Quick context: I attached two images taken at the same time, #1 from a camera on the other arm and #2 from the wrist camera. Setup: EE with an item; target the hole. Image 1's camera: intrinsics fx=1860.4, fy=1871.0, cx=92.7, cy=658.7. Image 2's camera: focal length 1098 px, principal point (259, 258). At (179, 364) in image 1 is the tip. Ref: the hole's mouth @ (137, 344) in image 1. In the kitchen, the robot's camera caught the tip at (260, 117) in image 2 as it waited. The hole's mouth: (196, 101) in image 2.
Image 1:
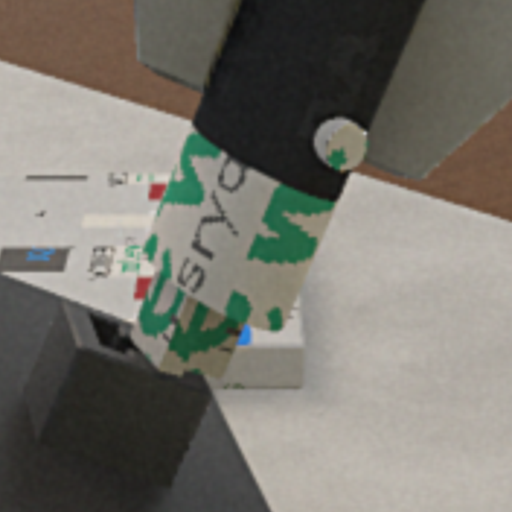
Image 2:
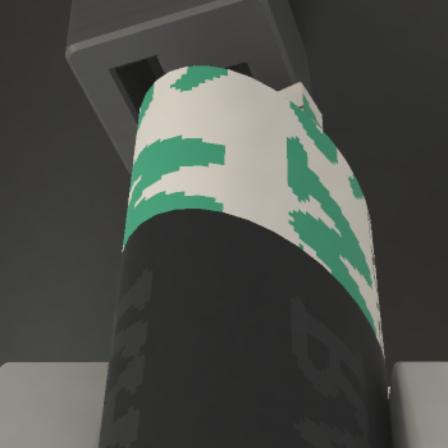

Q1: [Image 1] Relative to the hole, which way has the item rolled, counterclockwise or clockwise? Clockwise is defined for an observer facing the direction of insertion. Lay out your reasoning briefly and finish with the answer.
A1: Across its tip, its midline runs from (144, 354) to (214, 373)
Matched to the hole, that would run from (142, 351) to (216, 376)
So it's rolled about 11° counterclockwise
Answer: Counterclockwise
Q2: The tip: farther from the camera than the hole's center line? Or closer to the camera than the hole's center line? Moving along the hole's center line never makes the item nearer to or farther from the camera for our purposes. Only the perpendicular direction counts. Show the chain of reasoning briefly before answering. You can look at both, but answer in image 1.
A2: Image 1: tip at (179, 364), hole at (137, 344)
Image 2: tip at (260, 117), hole at (196, 101)
Let g be the gap along the axis, d the offset away from image 1's camera, and s the offset to the right in image 1
s ≈ 5.1 mm
In image 1 it looks 0.0 mm out along the axis: 0.97 g + 0.26 d = 0.0
In image 2 it looks 1.3 mm out along the axis: 0.62 g - 0.78 d - 0.04 s = 1.3
Solving: g = 0.4 mm, d = -1.6 mm
Answer: Closer
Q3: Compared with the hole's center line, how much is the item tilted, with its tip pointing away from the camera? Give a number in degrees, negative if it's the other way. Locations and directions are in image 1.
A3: -1
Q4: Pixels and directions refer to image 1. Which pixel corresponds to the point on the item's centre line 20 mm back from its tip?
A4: (250, 192)
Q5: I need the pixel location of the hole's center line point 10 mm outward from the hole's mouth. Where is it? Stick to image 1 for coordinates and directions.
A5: (174, 262)
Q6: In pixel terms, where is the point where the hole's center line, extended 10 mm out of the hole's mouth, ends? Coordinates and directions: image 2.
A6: (197, 186)
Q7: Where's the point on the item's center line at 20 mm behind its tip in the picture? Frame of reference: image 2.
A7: (260, 298)
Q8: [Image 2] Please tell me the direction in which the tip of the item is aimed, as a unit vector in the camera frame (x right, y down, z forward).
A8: [0.00, -0.71, 0.70]
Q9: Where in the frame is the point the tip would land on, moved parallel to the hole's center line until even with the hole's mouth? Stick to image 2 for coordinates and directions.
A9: (260, 114)
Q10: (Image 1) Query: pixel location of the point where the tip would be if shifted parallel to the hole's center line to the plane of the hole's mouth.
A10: (178, 367)
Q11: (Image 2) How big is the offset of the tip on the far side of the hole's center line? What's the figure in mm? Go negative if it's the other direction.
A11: 1.5
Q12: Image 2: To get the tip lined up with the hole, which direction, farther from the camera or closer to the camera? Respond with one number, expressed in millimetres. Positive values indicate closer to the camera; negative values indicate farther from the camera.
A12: 1.5
